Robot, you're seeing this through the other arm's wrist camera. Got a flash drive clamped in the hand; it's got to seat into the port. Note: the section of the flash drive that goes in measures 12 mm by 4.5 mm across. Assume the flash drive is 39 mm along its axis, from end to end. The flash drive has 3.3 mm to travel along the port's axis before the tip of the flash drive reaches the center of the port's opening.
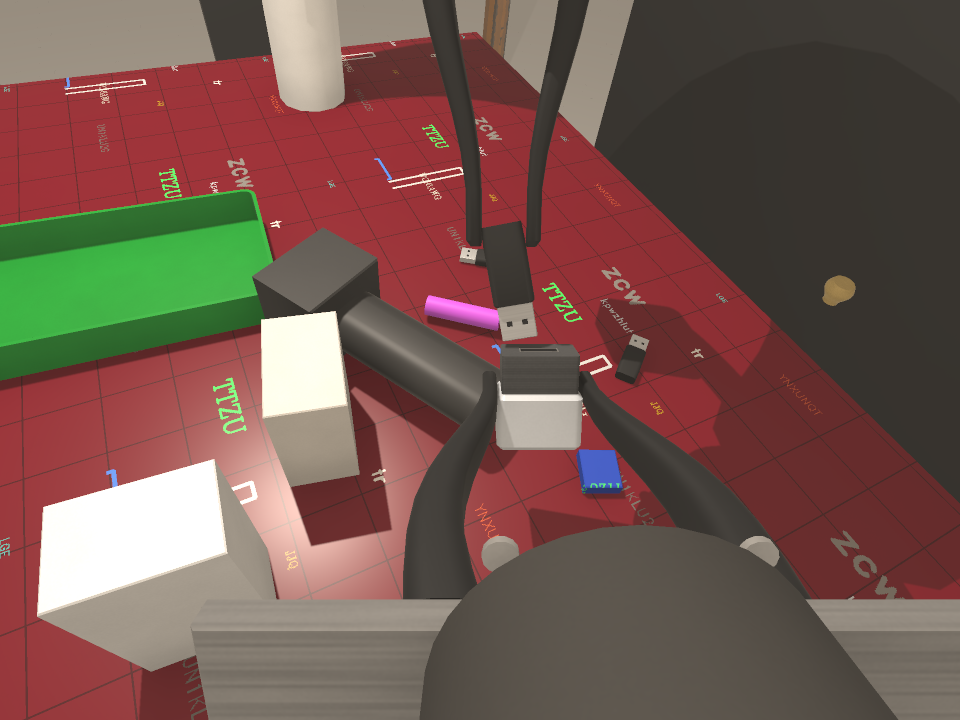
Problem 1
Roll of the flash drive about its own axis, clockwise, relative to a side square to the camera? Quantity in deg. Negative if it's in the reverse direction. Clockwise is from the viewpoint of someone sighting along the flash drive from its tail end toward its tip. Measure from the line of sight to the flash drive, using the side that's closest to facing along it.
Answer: 4

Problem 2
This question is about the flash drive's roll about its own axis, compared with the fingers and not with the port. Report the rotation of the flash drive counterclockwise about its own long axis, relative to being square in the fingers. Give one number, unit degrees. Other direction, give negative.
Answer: 0

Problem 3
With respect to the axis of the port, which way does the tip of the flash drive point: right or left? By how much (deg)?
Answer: right, 11 degrees
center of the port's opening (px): (538, 350)
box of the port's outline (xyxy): [520, 348, 557, 351]
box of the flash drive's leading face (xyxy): [502, 333, 537, 341]
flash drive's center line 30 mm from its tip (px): (505, 251)
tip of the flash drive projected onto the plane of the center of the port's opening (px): (520, 347)
